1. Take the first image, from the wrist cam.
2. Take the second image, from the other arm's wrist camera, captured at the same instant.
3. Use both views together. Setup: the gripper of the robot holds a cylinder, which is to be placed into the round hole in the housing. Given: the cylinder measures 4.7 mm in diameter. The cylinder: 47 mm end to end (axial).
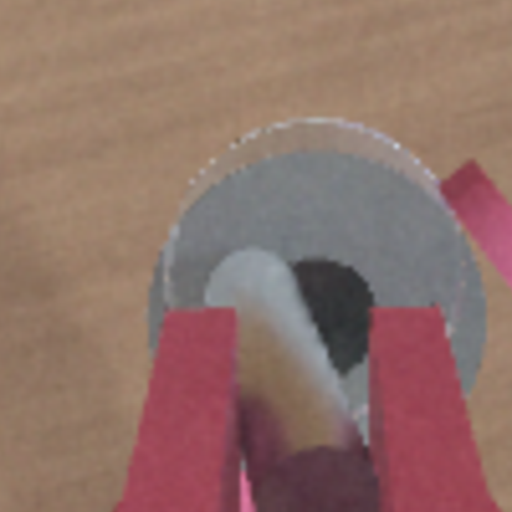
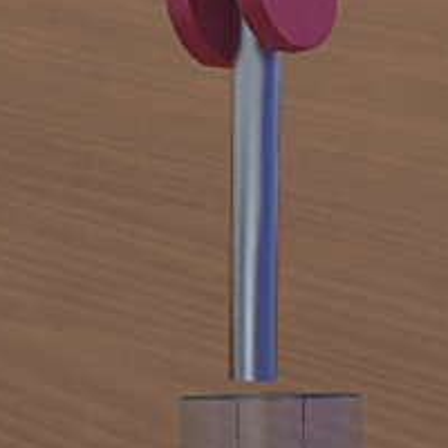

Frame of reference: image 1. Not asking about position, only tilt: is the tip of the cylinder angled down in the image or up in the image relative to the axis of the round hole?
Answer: Up

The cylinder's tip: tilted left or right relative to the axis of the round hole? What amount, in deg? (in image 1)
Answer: 3.9 deg left

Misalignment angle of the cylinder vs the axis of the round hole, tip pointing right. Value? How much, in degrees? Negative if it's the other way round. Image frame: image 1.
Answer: -3.9

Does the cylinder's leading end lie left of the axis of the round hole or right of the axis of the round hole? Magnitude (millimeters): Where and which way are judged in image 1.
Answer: 3.3 mm left

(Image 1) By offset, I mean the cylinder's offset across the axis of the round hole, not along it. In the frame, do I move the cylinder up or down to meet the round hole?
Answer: down

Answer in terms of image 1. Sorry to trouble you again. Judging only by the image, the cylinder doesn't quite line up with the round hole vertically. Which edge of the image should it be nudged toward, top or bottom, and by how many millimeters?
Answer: Bottom, 1.5 mm

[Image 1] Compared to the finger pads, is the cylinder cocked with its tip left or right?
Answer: Left

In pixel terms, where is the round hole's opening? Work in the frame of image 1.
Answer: (317,320)

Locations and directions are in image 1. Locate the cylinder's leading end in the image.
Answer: (251,294)

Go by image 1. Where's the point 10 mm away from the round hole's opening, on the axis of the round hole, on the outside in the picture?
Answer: (318,348)

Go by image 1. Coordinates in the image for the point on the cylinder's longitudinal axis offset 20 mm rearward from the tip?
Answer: (275,368)

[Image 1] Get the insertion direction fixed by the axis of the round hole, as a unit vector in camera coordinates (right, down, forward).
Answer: [-0.01, -0.05, 1.00]

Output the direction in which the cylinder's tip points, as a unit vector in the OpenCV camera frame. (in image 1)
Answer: [-0.08, -0.09, 0.99]

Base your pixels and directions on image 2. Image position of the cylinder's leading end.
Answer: (252,380)

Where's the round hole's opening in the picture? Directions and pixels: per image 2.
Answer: (270,396)

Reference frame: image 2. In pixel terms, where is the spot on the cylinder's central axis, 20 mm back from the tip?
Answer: (255,171)

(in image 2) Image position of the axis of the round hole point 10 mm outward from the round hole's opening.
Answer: (268,290)

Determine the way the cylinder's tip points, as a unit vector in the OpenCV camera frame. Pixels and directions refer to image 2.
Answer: [-0.01, 1.00, 0.05]

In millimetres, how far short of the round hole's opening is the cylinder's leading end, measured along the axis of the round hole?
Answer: 1.7 mm

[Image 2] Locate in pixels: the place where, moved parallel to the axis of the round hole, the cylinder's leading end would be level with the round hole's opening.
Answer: (252,398)

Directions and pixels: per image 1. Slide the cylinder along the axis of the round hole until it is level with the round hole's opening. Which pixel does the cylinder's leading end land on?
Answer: (252,290)

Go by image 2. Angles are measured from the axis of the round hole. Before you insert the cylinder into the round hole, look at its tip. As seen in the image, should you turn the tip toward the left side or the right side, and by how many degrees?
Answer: The right side, 1.8 degrees

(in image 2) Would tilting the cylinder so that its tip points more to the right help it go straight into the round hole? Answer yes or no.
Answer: yes

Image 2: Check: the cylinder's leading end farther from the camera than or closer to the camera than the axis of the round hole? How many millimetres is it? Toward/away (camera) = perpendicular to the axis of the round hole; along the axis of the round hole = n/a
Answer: 3.3 mm farther

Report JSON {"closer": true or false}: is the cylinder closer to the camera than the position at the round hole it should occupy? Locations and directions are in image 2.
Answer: {"closer": false}
